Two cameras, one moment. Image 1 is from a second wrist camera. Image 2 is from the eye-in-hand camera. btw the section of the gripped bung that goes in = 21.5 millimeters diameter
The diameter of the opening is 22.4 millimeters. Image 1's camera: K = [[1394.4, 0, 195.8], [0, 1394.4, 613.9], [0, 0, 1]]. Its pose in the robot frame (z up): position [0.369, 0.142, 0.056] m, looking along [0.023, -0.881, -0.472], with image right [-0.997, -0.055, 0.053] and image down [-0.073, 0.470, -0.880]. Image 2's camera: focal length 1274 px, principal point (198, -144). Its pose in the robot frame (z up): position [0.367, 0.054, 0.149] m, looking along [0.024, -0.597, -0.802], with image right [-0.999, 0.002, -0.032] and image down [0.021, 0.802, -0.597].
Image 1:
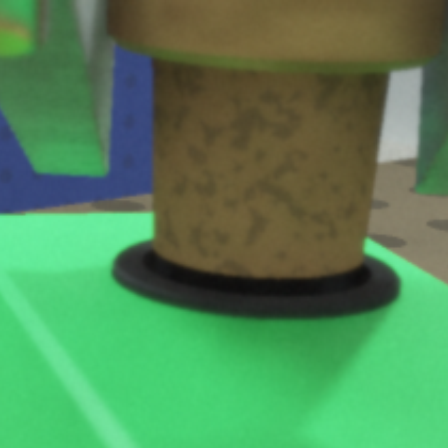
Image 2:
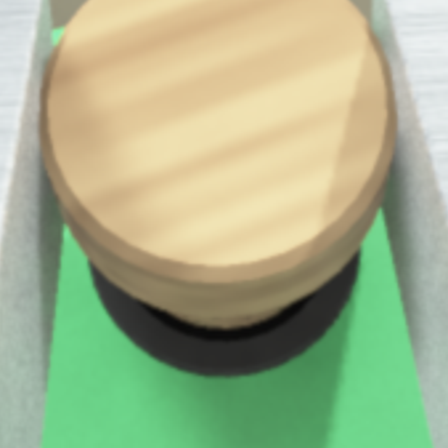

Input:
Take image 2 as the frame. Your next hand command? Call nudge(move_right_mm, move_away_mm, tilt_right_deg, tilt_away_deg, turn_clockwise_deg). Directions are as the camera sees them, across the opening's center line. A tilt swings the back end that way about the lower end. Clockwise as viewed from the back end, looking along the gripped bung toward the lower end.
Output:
nudge(0.0, 0.1, 0, 0, 0)
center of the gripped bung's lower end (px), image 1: (258, 249)
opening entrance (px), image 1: (256, 265)
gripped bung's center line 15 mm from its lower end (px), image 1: (269, 85)
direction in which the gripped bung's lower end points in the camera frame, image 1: [-0.05, 0.88, 0.47]
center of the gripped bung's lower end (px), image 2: (223, 223)
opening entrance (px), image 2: (223, 228)
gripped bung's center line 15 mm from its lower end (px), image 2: (220, 163)
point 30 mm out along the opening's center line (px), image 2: (217, 96)
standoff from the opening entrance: 1.5 mm
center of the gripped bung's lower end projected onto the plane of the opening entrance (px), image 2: (223, 229)
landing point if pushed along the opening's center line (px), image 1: (256, 265)
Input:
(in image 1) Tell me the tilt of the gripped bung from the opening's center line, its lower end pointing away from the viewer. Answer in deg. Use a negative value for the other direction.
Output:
0
